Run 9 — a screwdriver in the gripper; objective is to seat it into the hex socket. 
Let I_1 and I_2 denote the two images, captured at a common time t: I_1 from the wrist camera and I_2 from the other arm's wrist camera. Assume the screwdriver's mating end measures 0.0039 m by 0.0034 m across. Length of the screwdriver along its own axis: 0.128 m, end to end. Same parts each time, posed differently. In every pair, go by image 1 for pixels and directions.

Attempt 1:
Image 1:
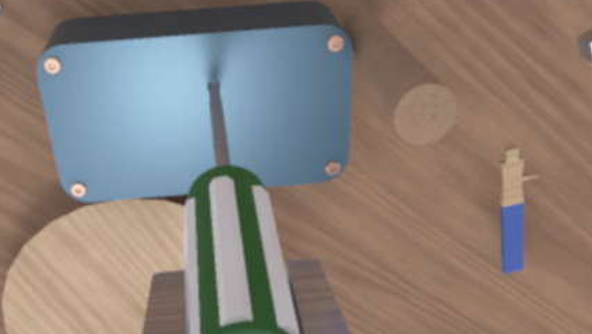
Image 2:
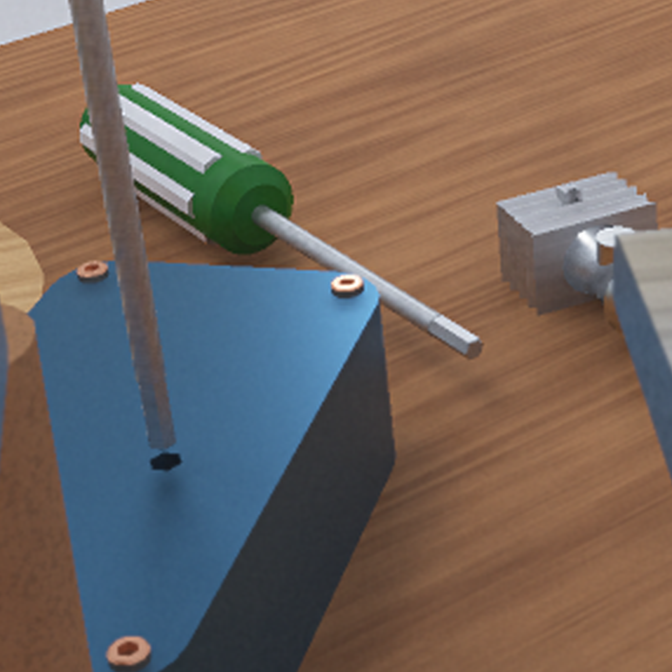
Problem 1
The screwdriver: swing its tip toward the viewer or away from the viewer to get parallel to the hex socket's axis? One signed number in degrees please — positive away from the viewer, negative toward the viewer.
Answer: 0
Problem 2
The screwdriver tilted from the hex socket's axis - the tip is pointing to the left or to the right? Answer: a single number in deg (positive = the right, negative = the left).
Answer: 0
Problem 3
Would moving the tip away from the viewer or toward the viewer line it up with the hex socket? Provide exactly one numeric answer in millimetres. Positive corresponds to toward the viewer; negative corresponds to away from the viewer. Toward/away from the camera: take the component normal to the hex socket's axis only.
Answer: 0

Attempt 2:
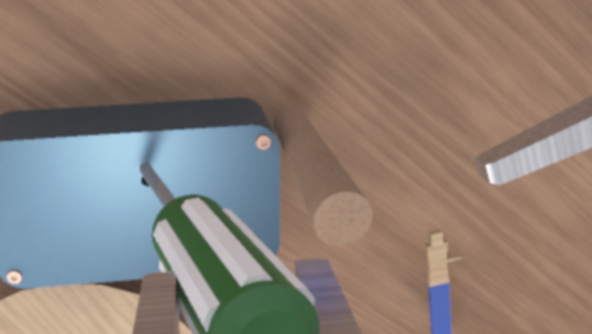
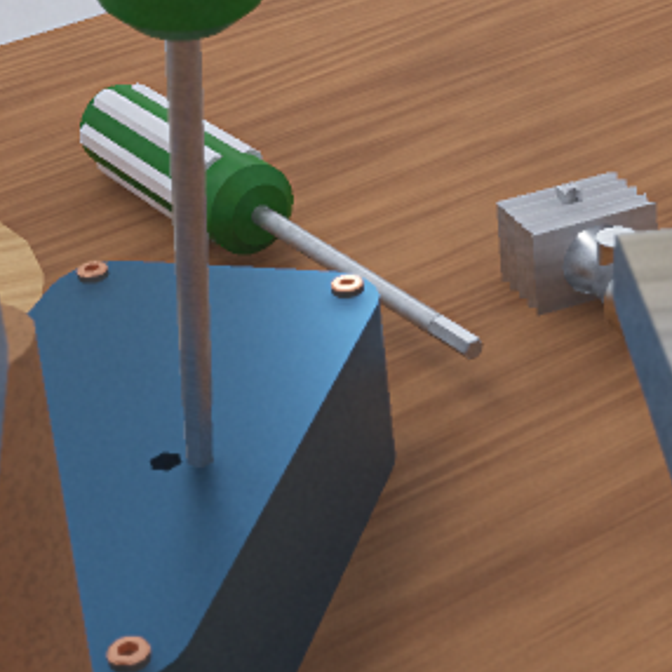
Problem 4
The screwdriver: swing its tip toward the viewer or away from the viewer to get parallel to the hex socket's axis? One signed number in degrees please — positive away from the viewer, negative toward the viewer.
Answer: -10
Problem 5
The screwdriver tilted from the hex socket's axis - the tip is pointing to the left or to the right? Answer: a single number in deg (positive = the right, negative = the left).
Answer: -8
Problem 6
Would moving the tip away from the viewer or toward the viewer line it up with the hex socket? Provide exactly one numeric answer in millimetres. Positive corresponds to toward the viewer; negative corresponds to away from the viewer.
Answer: -5

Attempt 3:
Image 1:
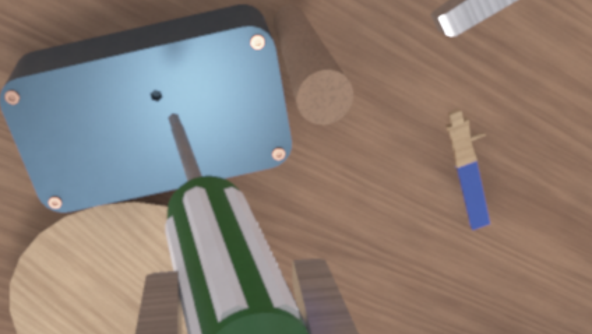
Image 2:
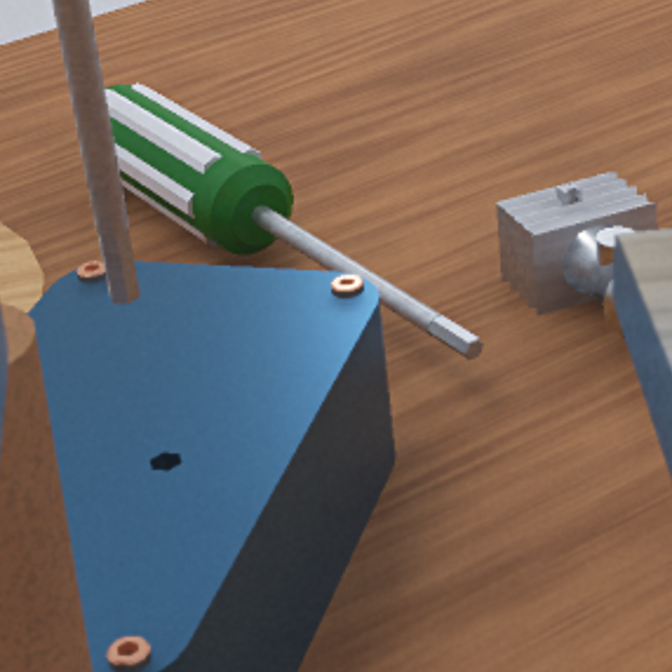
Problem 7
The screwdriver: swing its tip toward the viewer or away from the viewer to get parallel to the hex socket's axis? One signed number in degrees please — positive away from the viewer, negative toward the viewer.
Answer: -5
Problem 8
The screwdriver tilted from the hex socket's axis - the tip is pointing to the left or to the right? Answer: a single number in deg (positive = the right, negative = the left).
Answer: -6
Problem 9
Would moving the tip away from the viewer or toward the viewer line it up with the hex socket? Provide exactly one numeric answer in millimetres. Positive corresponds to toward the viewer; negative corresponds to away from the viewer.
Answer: -4

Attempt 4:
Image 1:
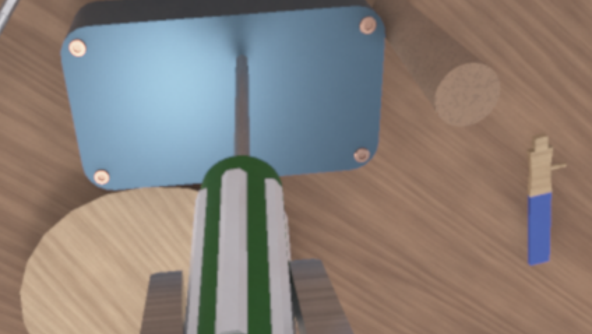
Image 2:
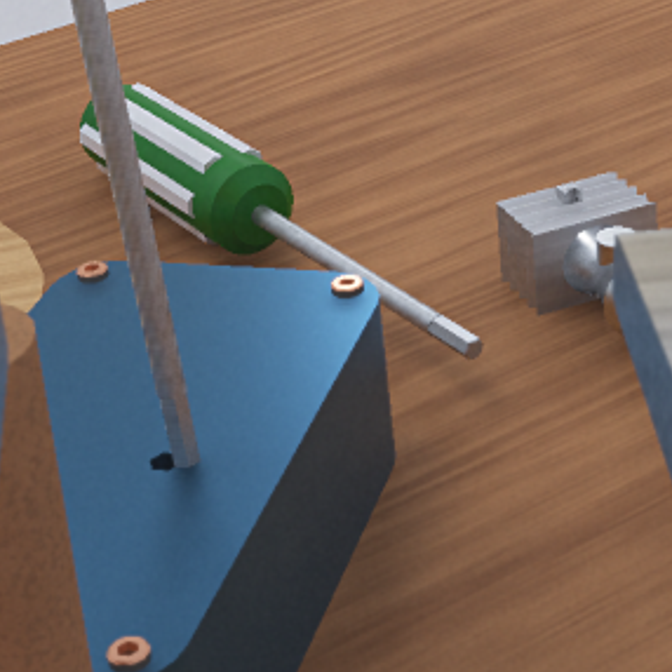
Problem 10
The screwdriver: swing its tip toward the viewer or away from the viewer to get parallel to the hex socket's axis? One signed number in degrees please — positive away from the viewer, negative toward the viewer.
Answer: +4
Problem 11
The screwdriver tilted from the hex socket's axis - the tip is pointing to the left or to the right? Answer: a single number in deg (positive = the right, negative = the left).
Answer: +5
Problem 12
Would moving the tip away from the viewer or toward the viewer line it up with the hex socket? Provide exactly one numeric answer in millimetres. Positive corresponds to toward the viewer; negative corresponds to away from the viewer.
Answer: -3
